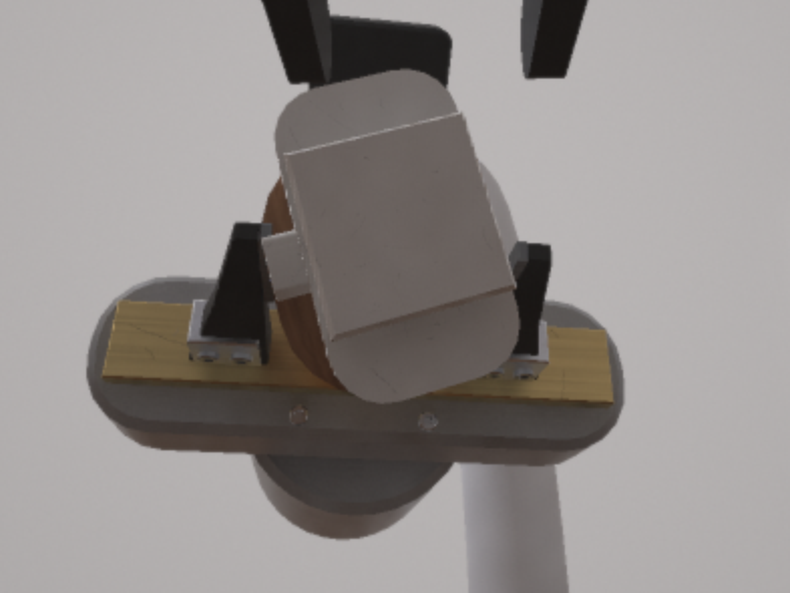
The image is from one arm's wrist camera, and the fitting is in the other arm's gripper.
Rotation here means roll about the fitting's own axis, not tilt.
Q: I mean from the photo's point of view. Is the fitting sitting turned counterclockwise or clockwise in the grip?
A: Counterclockwise

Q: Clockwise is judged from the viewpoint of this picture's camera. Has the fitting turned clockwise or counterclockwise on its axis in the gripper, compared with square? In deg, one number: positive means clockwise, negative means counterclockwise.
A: -18.9
